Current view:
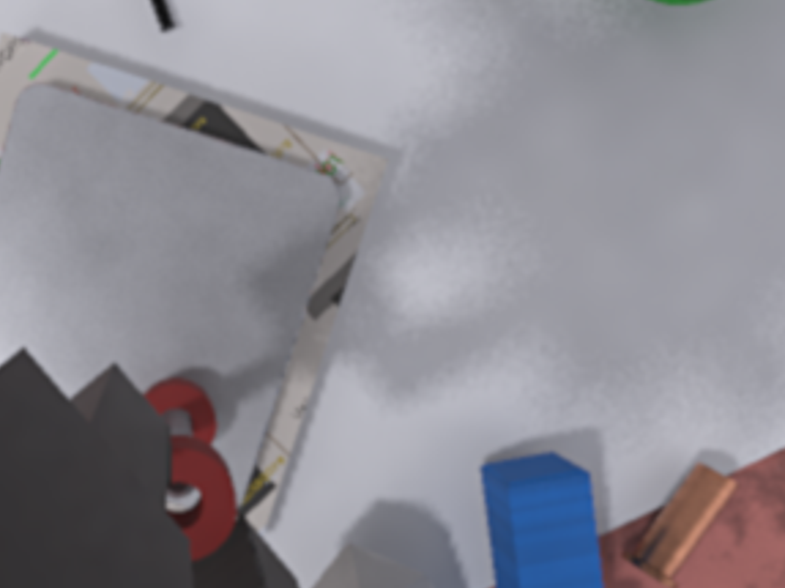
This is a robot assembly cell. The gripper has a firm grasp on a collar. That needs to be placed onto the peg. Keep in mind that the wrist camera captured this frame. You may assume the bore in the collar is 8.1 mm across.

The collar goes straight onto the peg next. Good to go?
Yes. It's lined up and straight, so slide it straight on.
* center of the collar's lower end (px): x=177, y=488
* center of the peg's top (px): x=177, y=481
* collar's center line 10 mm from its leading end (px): x=178, y=504
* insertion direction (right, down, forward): [-0.03, -0.15, 0.99]
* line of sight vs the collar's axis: 16 degrees
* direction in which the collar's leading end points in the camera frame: [-0.03, -0.15, 0.99]
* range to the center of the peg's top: 16.3 cm
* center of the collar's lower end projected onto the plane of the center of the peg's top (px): x=177, y=482
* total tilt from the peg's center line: 0 degrees
